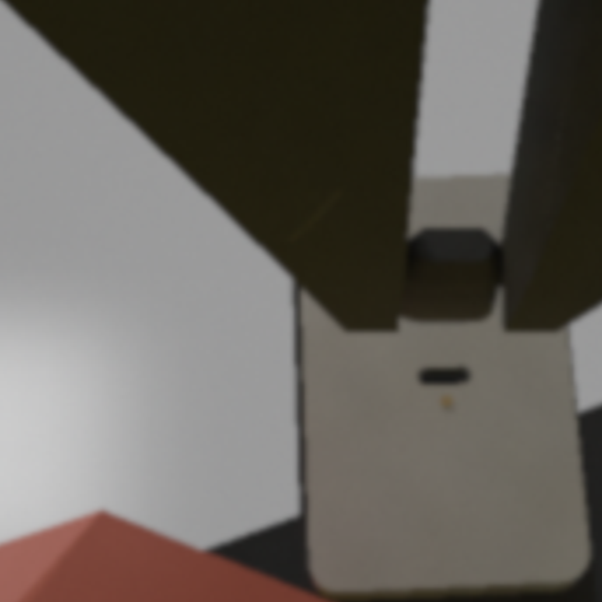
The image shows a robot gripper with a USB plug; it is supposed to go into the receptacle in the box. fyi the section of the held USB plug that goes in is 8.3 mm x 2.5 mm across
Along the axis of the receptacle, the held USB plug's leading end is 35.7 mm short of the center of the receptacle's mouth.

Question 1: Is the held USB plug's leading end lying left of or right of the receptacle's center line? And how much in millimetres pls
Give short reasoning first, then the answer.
Tip at [442, 316], receptacle at [444, 375]
Gap along the axis ≈ 35.7 mm
Pushed straight in, it lands at [432, 391]
Its miss has a component of 10.0 px left
Scale that way ≈ 6.19 px/mm
Offset = 10.0 / 6.19 = 1.6 mm
Answer: Left, 1.6 mm
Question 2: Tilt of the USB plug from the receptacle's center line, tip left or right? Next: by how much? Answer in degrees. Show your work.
Tip at [442, 316]
20 mm back along its center line: [449, 268]
If it were straight, that would be at [449, 262]
The difference has a component of 0.9 px right
At about 7.93 px/mm, that's 0.9 / 7.93 = 0.1 mm
Its back end leans asin(0.1 / 20) = 0° that way
Answer: 0°
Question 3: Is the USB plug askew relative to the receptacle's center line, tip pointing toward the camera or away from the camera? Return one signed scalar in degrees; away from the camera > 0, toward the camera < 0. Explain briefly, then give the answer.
If it were straight, the USB plug would be seen about 20° from end-on
It's seen about 18° from end-on
Its back end leans 20 - 18 = 2° toward the camera, so its tip points away from the camera
Answer: 2
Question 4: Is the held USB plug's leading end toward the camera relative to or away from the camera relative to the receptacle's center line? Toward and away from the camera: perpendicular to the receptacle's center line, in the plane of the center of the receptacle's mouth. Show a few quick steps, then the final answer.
Tip at [442, 316], receptacle at [444, 375]
Gap along the axis ≈ 35.7 mm
Pushed straight in, it lands at [432, 391]
Its miss has a component of 17.6 px toward the camera
Scale that way ≈ 5.91 px/mm
Offset = 17.6 / 5.91 = 3.0 mm
Answer: Toward
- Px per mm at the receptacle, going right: 6.2
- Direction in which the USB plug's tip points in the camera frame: [0.00, 0.33, 0.94]
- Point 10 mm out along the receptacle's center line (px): [447, 356]
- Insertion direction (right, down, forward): [0.00, 0.37, 0.93]
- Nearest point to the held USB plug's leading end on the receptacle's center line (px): [456, 298]
